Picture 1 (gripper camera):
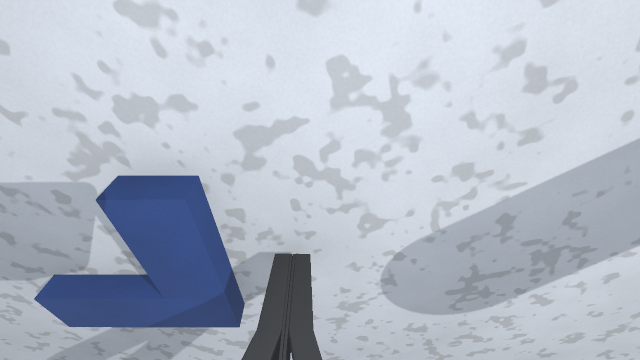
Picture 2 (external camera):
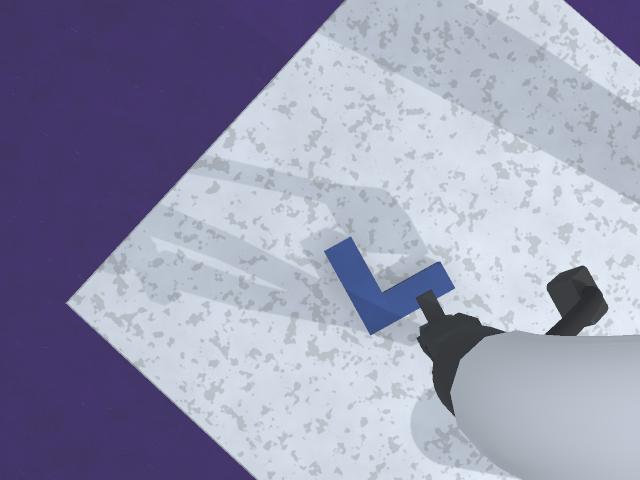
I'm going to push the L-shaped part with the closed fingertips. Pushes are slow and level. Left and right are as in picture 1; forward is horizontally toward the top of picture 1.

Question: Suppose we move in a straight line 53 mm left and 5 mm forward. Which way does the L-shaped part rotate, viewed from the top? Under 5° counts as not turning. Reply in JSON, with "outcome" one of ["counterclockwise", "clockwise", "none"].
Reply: {"outcome": "counterclockwise"}
